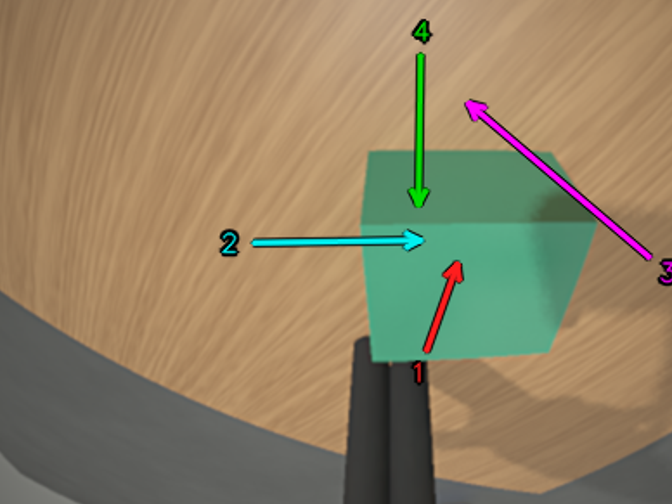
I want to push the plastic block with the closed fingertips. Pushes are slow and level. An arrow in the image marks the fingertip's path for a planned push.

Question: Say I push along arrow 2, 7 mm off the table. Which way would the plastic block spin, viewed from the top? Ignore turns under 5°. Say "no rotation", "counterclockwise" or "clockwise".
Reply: no rotation
